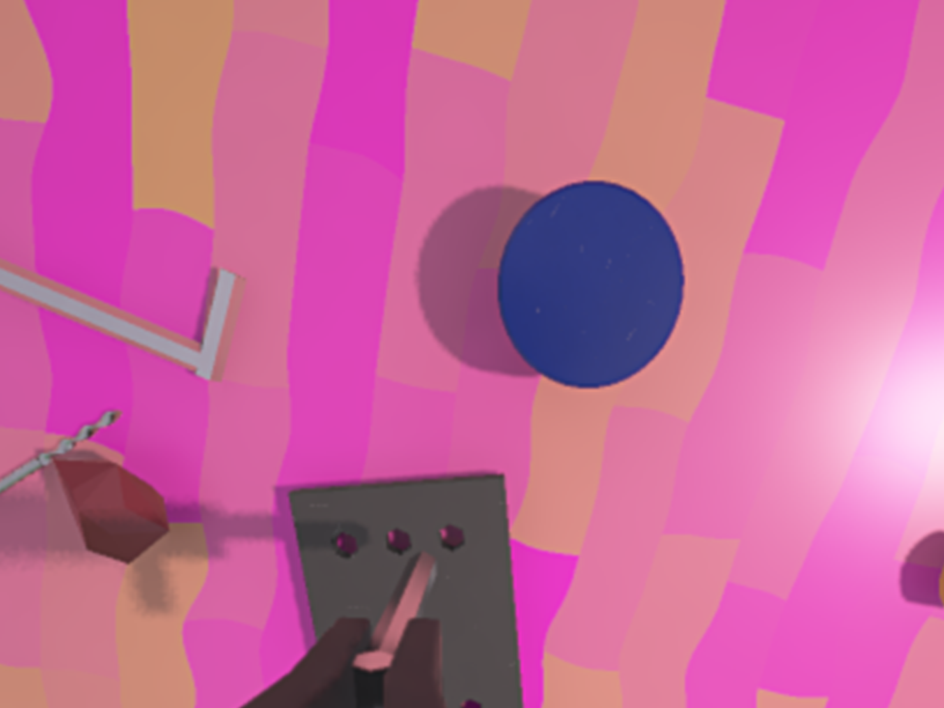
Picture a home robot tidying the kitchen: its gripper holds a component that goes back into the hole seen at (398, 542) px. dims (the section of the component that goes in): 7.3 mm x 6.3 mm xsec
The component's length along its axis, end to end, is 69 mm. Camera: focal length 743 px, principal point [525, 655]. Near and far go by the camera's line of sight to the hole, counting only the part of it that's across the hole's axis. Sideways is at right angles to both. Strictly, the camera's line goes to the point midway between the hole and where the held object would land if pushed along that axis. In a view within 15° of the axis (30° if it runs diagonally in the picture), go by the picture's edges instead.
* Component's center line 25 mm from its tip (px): [409, 599]
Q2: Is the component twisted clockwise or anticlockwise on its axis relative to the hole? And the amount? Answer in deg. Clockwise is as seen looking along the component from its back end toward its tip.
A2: 5° clockwise
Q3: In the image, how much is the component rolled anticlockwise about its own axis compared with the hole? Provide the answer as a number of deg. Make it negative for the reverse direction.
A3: -5
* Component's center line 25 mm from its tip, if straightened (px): [408, 596]
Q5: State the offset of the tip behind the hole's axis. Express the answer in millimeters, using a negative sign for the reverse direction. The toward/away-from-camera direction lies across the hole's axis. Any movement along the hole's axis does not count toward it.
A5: -6
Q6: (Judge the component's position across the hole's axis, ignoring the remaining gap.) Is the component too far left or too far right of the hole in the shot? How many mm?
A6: Right, 8 mm
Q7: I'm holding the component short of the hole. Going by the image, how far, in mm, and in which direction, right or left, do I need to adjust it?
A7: 8 mm, left
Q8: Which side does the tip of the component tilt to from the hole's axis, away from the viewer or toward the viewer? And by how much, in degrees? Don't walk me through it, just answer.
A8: 1° toward
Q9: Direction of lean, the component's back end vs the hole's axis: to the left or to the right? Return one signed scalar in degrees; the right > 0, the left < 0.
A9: 1
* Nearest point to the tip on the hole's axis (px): [380, 568]
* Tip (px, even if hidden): [423, 564]
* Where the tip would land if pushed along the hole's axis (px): [435, 538]
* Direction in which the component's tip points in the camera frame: [-0.01, -0.40, 0.92]
